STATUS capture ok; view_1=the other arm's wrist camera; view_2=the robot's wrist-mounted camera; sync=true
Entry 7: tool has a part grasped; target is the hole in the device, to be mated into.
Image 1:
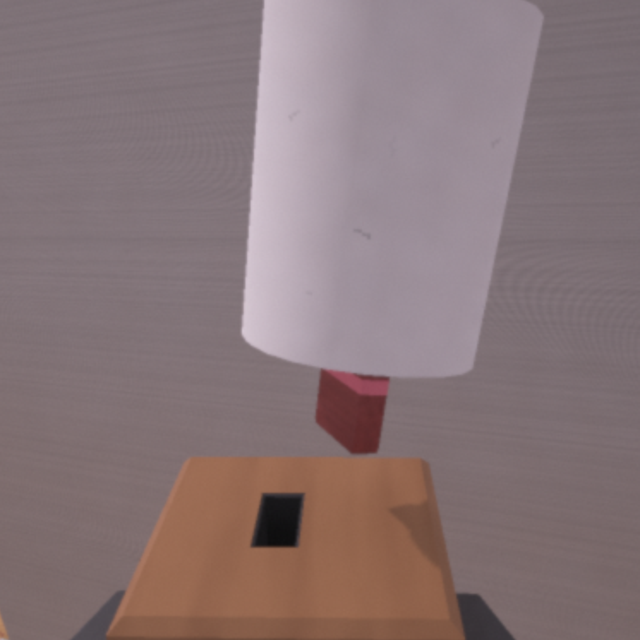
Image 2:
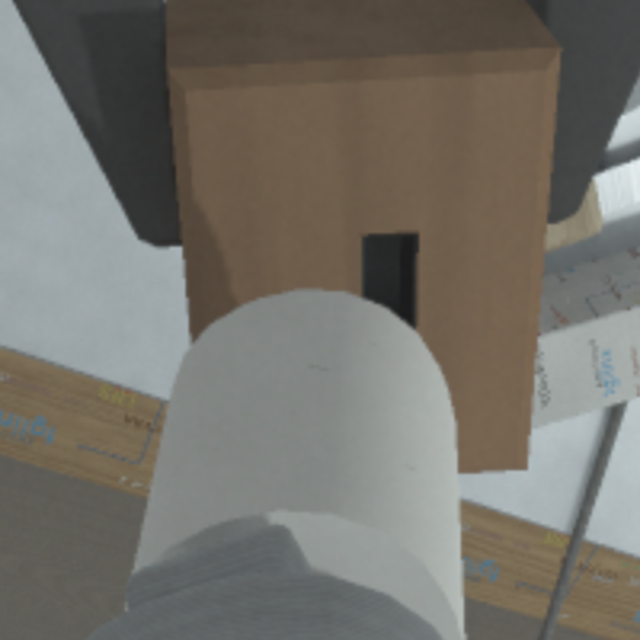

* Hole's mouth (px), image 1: (279, 518)
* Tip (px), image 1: (344, 437)
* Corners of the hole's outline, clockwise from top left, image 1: (264, 493), (301, 494), (295, 546), (253, 545)
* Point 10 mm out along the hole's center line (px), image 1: (276, 448)
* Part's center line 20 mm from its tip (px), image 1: (367, 269)
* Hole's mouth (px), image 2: (389, 305)
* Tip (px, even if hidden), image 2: (317, 364)
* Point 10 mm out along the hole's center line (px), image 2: (400, 344)
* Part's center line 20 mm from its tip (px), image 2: (308, 476)
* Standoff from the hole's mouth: 11.0 mm
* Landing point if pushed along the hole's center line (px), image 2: (309, 319)
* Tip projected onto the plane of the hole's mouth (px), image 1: (344, 515)
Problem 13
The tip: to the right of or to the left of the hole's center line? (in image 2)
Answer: Left
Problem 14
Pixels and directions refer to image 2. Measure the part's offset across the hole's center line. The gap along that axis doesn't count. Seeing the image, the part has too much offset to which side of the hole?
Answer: The left
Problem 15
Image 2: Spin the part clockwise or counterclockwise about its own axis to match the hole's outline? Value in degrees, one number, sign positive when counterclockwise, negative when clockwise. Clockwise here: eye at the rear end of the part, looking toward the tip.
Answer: -22
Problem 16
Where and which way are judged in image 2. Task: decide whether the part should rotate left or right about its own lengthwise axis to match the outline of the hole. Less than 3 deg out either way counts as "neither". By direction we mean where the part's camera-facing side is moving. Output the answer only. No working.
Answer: Right
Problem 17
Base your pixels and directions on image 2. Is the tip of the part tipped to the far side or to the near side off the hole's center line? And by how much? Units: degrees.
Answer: 4 deg to the near side
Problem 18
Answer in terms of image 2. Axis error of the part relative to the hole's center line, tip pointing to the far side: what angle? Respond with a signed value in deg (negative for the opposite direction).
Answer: -4
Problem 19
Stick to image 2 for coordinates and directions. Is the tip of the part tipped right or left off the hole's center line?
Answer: Right
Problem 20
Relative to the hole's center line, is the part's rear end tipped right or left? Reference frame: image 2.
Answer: Left
